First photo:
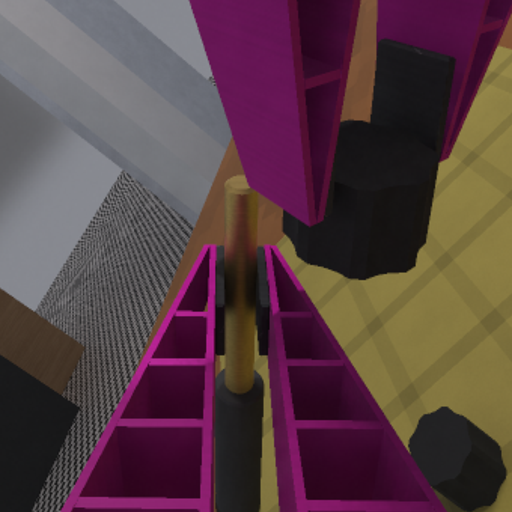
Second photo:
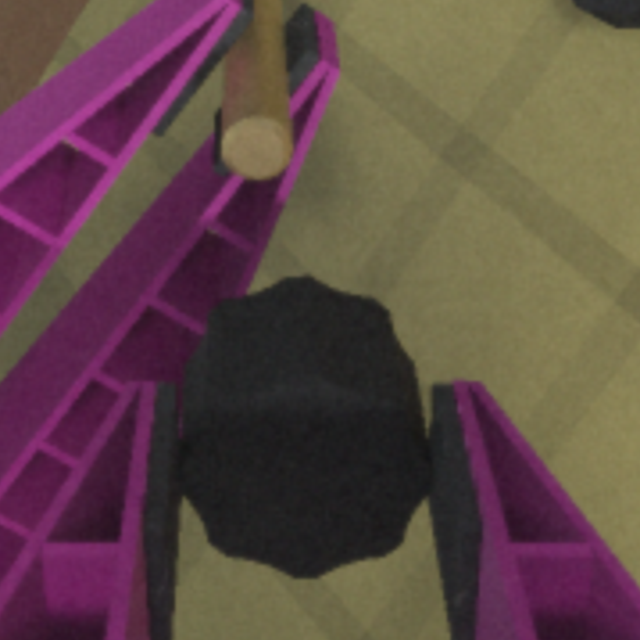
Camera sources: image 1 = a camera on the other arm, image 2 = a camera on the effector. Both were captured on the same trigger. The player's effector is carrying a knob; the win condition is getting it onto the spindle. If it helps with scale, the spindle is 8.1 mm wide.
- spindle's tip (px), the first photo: (241, 182)
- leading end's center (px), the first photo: (352, 234)
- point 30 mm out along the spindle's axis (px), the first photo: (242, 61)
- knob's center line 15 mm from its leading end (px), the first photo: (358, 169)
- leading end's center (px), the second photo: (299, 371)
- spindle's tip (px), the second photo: (257, 152)
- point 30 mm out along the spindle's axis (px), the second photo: (260, 309)
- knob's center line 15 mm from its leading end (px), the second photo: (303, 456)
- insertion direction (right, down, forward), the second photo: [0.03, -0.40, 0.92]
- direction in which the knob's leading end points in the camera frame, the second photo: [0.04, -0.39, 0.92]
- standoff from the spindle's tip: 0.7 mm
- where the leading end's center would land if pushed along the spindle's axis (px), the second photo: (299, 368)
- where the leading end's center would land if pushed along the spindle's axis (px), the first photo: (351, 236)
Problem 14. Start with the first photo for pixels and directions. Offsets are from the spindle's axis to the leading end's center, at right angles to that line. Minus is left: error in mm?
24.3 mm
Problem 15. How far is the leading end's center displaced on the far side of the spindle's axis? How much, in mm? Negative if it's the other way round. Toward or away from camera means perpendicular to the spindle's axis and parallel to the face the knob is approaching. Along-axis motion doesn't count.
-17.9
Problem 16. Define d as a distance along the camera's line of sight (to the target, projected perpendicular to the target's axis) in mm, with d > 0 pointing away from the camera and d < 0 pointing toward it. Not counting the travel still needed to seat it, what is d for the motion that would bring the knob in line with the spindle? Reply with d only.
17.9
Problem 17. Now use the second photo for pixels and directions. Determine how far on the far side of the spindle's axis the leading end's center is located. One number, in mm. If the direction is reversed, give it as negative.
30.0
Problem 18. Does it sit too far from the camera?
Yes.
